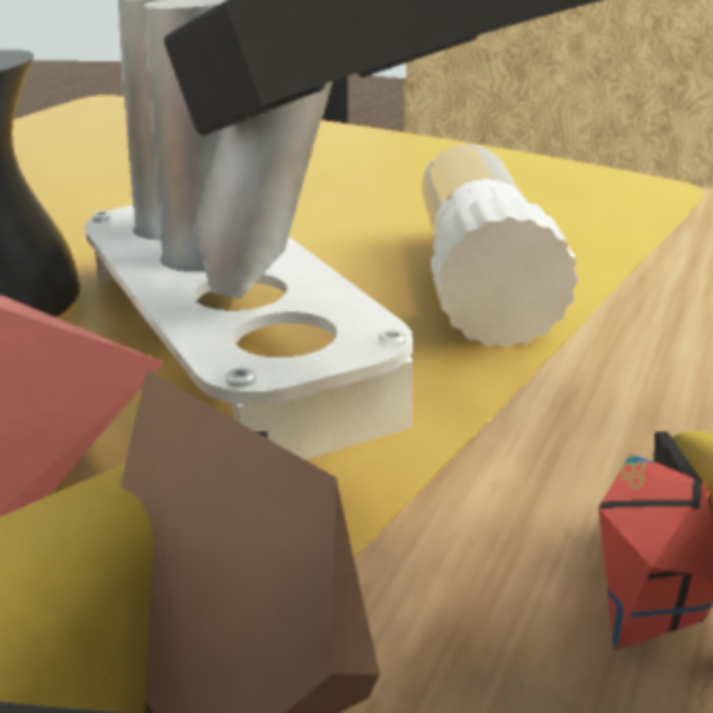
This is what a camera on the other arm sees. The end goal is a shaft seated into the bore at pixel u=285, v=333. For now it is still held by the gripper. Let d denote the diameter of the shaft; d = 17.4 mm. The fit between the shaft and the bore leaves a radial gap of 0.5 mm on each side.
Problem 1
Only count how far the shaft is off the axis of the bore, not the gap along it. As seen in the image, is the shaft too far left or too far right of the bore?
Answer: Too far left
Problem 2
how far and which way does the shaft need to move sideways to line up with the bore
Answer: 10.3 mm right
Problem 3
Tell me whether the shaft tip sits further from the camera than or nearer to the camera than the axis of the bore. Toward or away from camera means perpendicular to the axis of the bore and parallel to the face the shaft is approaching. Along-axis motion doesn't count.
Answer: Further
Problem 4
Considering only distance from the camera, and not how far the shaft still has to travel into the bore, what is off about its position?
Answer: It is too far from the camera
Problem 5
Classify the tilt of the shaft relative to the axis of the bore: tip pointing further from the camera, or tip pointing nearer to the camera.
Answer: Nearer
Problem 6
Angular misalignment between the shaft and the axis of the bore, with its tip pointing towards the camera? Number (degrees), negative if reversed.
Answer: 25
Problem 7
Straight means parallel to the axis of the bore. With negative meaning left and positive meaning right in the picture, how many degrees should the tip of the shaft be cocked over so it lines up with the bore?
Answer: 18°
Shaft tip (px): (225, 295)
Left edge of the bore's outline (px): (233, 337)
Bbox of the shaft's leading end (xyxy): [210, 291, 239, 299]
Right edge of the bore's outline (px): (337, 329)
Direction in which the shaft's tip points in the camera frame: [-0.25, 0.97, 0.03]
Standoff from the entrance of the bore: 3.6 mm
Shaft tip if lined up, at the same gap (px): (284, 314)
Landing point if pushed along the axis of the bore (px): (226, 313)
